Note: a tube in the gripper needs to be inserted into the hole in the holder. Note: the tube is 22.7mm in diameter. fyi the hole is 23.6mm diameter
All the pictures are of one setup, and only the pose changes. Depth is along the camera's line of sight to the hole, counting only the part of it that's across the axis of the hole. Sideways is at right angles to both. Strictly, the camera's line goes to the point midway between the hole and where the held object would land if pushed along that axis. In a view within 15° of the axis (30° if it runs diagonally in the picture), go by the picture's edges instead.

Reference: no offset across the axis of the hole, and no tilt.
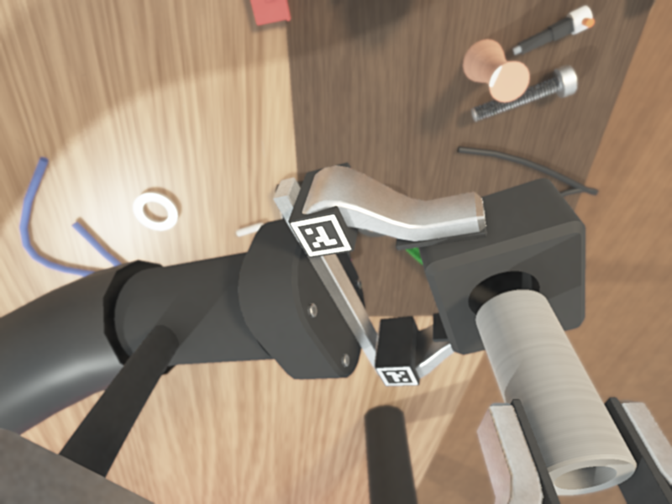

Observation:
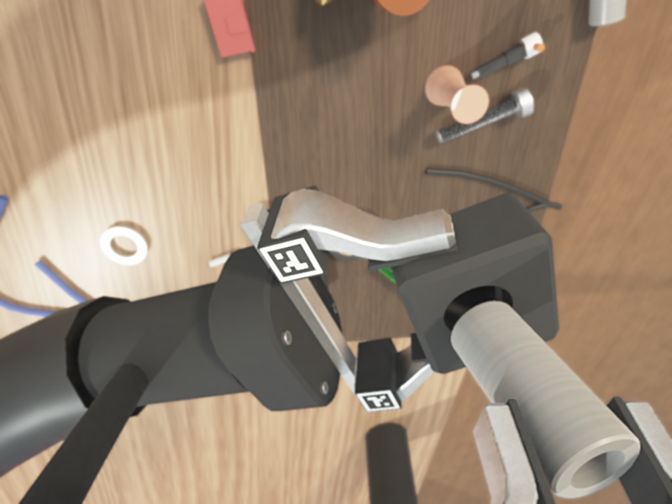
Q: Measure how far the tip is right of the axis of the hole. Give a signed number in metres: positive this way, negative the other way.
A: -0.0012
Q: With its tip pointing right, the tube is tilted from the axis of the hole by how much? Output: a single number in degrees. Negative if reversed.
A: -10
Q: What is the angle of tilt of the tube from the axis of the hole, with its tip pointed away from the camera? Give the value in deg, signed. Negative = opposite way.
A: 2
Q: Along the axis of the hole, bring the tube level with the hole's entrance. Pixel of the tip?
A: (476, 316)

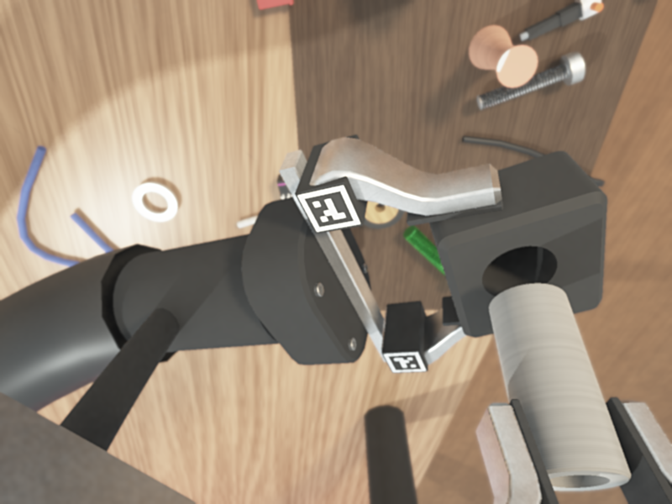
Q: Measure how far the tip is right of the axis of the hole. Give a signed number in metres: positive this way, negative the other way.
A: -0.0021
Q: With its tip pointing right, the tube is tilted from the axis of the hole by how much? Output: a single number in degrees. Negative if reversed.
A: 9
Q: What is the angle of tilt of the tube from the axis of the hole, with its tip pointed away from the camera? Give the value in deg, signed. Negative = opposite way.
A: -5
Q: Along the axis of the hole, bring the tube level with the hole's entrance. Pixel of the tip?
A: (516, 283)

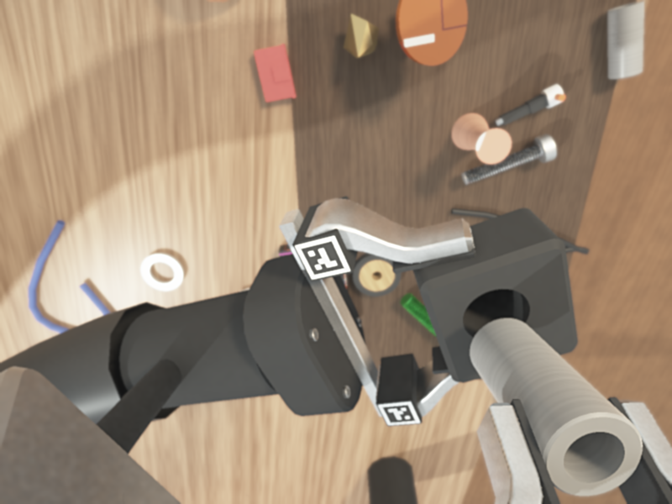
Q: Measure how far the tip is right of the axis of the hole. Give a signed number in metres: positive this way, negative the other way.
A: -0.0032
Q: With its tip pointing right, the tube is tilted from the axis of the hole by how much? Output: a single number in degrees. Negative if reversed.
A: -8
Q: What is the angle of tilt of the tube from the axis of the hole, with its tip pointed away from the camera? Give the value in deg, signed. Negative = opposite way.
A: 13
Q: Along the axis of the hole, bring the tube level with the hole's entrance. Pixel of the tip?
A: (492, 328)

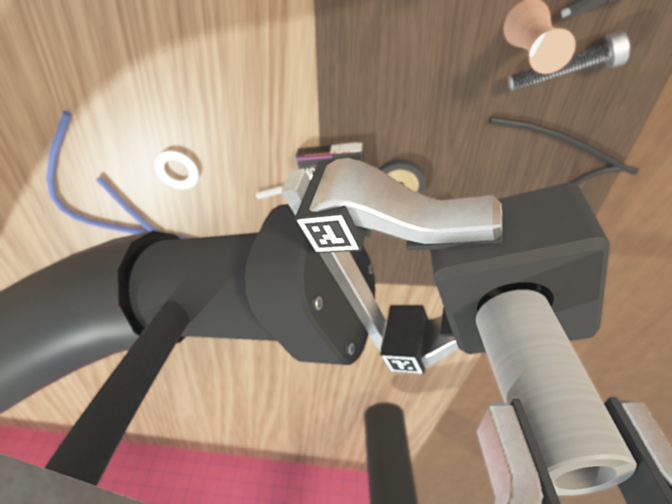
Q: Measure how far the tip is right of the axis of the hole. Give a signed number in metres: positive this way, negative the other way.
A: -0.0016
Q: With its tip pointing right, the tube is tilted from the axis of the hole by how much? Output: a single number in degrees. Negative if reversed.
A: -7
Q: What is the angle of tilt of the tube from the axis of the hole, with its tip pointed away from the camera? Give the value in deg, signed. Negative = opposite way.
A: 4
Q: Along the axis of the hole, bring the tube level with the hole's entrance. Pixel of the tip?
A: (509, 307)

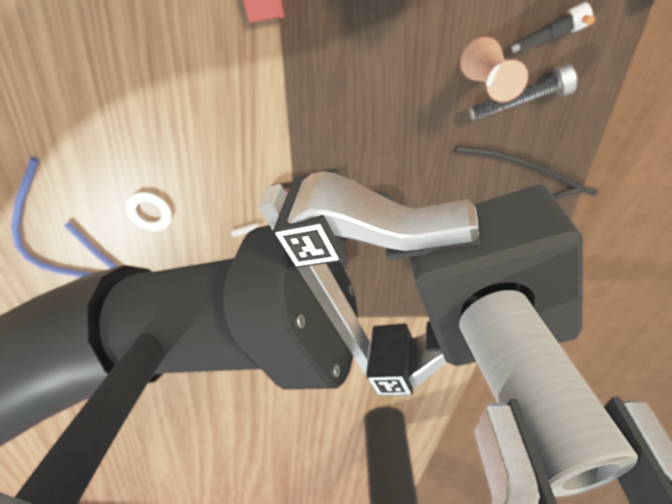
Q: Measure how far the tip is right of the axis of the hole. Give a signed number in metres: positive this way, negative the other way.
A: -0.0021
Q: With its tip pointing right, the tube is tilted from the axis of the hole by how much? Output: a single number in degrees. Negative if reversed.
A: -8
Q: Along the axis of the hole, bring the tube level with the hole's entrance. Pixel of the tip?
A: (491, 309)

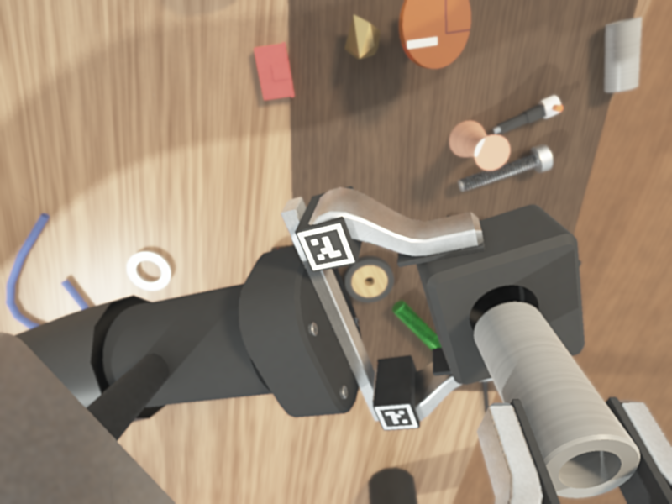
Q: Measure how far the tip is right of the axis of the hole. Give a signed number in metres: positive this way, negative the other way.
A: -0.0016
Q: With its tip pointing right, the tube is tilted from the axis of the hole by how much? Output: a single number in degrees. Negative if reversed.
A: 1
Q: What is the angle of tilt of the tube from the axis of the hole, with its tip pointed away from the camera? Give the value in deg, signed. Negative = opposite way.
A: 1
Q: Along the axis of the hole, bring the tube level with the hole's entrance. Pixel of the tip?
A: (501, 319)

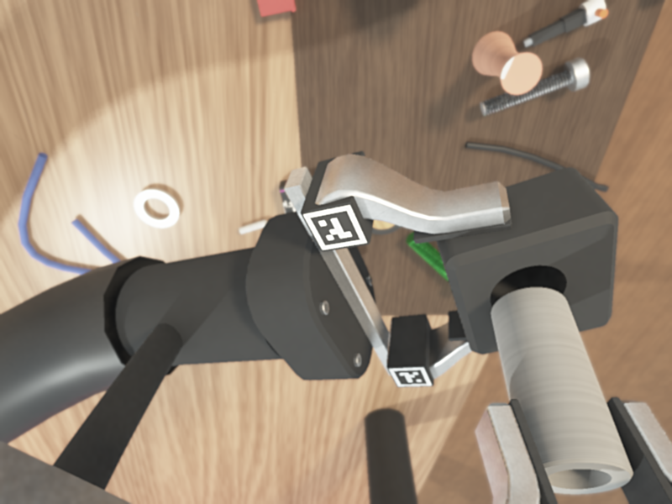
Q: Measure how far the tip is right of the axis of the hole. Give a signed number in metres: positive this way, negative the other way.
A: -0.0023
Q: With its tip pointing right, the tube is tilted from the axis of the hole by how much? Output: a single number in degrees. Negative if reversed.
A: 8
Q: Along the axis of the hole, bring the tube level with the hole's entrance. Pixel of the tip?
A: (524, 302)
